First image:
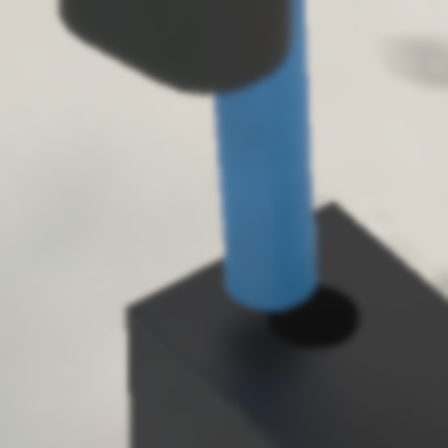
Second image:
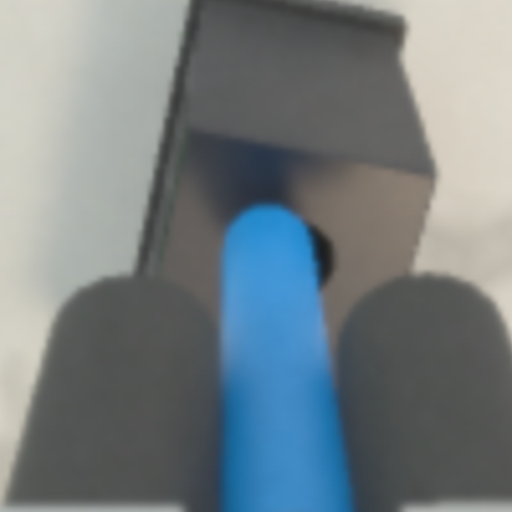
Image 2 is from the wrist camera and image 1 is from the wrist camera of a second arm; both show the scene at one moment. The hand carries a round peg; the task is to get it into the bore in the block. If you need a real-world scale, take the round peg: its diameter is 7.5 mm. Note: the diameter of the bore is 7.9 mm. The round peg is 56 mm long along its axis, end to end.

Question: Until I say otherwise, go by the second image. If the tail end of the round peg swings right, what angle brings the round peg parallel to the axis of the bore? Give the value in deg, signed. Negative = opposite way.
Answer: -1
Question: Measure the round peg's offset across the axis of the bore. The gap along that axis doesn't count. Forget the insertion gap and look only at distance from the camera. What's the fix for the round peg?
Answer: Move it away from the camera.
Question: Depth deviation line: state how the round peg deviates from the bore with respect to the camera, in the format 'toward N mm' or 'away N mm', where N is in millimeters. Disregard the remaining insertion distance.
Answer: toward 2.9 mm
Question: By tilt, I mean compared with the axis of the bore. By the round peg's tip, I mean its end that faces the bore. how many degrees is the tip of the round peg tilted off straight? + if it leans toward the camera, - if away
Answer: -6°
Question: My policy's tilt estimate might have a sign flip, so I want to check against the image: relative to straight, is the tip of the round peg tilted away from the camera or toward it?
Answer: The tip is tilted away from the camera.
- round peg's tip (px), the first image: (271, 286)
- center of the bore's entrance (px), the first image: (313, 316)
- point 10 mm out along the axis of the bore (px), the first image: (318, 228)
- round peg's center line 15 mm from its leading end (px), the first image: (263, 138)
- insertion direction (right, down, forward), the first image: [-0.05, 0.67, 0.74]
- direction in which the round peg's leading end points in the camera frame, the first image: [0.02, 0.72, 0.69]
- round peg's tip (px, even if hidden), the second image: (267, 245)
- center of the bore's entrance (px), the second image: (291, 259)
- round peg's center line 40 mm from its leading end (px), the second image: (281, 444)
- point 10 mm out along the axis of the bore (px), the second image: (294, 309)
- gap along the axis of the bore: 3.3 mm
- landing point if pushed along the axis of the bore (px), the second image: (266, 230)
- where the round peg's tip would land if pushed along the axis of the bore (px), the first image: (270, 314)
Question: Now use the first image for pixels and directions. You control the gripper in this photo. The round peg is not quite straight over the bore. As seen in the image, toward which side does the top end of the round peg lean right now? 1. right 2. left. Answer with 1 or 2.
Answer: 2
